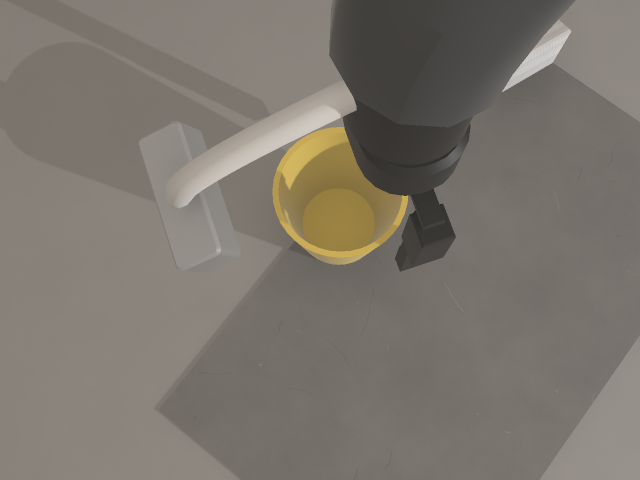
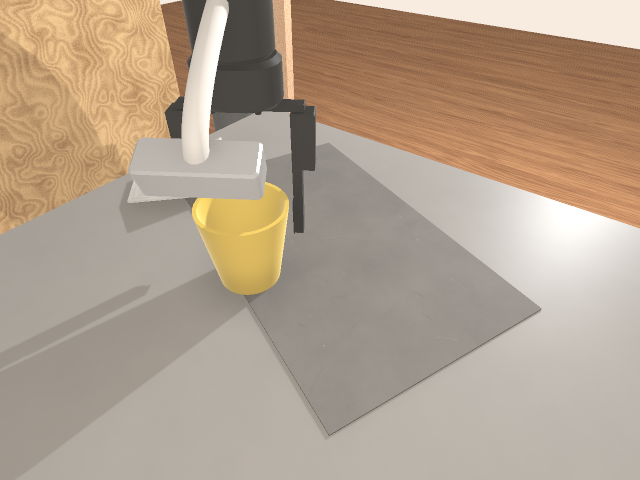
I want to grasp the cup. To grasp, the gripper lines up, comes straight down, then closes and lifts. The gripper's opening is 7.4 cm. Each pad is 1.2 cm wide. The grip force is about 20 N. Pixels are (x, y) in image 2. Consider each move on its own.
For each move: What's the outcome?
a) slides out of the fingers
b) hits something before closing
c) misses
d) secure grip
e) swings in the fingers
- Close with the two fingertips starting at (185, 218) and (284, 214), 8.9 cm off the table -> c
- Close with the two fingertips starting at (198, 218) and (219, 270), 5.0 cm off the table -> a
